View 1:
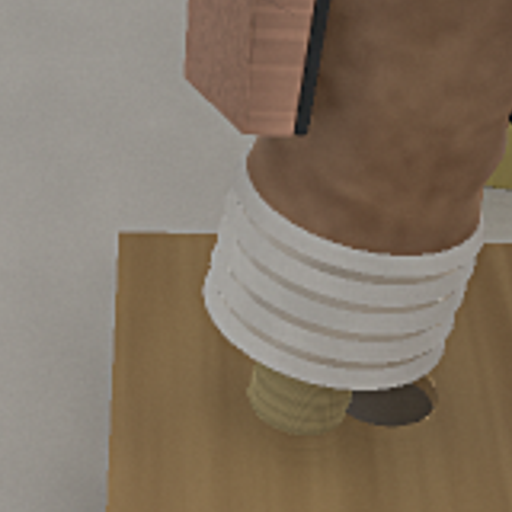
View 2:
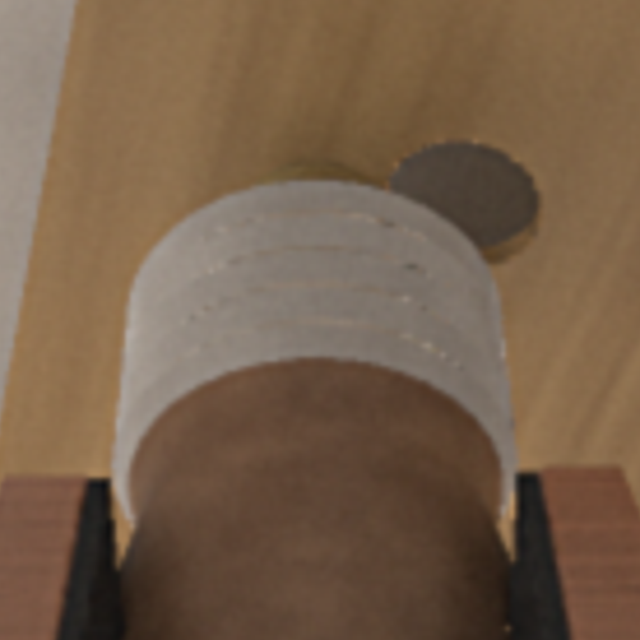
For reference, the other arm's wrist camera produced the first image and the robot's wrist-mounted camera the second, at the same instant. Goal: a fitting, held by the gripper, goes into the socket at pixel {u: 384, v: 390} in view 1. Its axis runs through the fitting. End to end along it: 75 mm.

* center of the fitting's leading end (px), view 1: (295, 405)
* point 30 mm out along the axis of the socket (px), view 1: (414, 199)
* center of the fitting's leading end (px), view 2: (314, 215)
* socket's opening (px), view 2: (462, 207)
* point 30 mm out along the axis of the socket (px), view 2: (421, 455)
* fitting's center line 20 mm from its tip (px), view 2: (315, 373)
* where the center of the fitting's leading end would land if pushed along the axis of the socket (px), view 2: (316, 207)
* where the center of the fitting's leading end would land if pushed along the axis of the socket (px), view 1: (294, 411)

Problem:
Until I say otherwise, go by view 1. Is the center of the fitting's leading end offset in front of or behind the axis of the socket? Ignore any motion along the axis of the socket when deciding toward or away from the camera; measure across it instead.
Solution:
in front

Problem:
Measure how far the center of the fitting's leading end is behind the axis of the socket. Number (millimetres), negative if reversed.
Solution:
-6.4

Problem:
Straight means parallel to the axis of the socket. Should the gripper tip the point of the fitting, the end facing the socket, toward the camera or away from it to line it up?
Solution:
Away from it

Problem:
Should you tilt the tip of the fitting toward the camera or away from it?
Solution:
away

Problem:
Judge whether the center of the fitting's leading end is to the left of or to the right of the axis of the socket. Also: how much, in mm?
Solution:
11.0 mm left

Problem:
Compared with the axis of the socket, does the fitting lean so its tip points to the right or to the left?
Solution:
left

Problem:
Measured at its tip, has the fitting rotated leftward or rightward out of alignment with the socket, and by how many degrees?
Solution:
Leftward, 8°

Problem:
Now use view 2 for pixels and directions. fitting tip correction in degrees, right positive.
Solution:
9

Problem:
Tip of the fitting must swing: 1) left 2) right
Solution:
2
